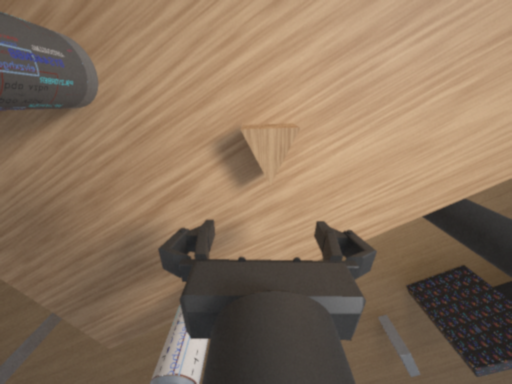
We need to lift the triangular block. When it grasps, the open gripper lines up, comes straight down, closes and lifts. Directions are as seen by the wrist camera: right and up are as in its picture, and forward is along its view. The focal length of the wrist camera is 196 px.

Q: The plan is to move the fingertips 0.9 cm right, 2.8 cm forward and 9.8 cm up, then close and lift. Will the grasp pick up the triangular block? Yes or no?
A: Yes

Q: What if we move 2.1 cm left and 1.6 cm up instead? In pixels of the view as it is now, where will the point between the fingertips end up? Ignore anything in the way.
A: (240, 209)

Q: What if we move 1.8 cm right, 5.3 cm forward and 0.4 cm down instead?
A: (278, 223)

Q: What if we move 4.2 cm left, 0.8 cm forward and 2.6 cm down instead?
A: (218, 255)

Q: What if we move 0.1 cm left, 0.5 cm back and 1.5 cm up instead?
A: (263, 212)

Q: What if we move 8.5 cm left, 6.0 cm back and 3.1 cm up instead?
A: (120, 193)

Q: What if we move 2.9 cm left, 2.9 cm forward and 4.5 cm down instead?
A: (235, 267)

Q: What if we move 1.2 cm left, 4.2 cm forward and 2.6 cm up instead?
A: (252, 196)

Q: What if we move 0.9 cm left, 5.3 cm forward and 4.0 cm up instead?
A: (254, 184)
